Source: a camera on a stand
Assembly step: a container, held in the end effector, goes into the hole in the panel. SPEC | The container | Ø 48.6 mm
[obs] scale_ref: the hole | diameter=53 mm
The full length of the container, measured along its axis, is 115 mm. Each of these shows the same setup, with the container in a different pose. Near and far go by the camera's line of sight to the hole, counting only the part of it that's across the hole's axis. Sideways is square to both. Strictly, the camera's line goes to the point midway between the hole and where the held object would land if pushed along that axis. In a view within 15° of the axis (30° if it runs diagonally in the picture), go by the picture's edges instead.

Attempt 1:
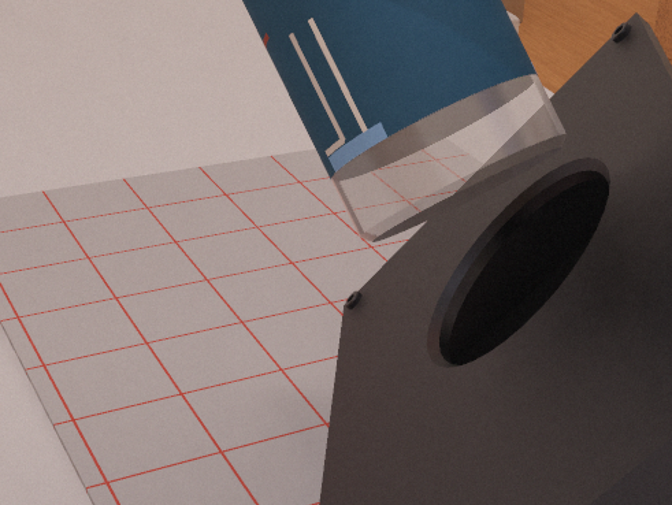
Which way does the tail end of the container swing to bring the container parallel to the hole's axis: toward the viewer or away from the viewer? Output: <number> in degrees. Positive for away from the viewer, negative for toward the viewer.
-21

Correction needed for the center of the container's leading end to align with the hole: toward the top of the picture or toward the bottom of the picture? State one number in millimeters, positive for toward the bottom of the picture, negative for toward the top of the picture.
4.2

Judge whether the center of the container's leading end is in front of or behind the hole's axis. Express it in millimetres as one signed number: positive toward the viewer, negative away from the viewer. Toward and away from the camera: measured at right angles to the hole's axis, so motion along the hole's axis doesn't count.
2.0
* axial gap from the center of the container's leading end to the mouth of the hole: 18.4 mm

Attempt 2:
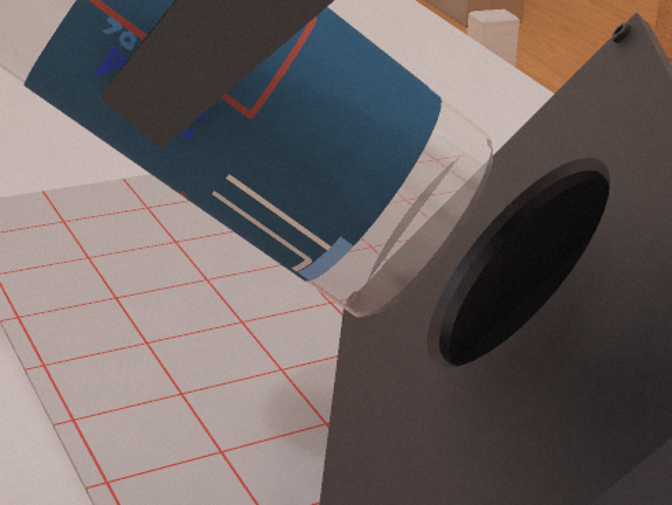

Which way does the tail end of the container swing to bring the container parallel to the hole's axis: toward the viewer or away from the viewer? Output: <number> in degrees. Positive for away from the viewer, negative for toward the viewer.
-1

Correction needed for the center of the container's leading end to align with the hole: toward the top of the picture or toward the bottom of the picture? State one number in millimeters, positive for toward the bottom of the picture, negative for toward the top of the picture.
-6.9

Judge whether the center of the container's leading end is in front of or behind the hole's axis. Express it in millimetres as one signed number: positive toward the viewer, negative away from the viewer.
-3.4
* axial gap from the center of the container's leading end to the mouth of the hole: 19.1 mm

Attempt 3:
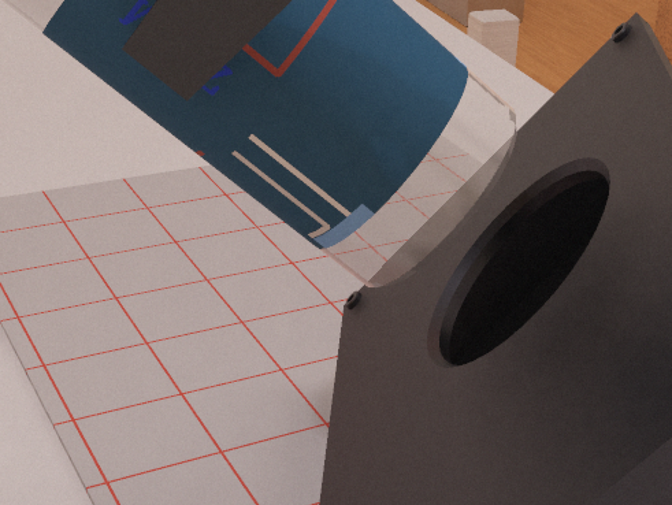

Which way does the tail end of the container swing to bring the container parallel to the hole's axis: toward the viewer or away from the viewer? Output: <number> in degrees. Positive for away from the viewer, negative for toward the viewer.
0

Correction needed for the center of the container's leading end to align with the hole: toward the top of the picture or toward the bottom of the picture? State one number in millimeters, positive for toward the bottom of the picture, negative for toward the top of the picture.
0.0

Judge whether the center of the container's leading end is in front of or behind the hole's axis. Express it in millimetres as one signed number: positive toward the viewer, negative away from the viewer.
0.0
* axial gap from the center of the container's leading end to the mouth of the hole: 21.0 mm

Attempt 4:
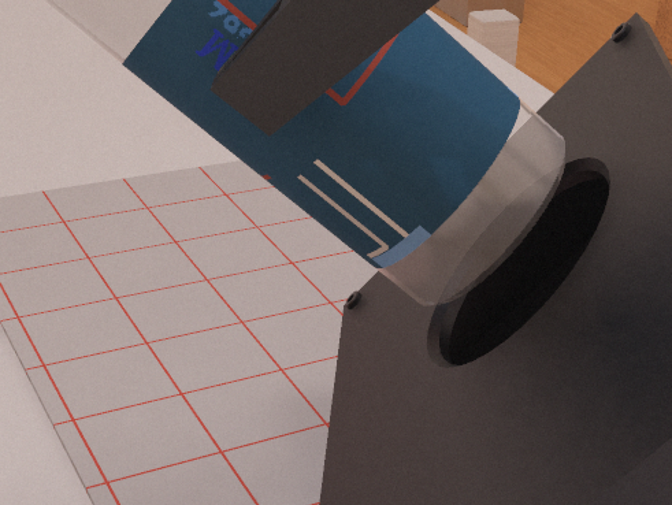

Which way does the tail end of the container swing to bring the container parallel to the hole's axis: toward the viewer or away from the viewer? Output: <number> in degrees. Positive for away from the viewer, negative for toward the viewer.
-2

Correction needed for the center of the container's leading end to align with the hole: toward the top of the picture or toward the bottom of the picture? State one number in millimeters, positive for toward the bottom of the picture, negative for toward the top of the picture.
3.3

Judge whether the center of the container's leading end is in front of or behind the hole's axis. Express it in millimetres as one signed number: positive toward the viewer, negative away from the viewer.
-8.5
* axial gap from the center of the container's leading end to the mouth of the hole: 5.9 mm
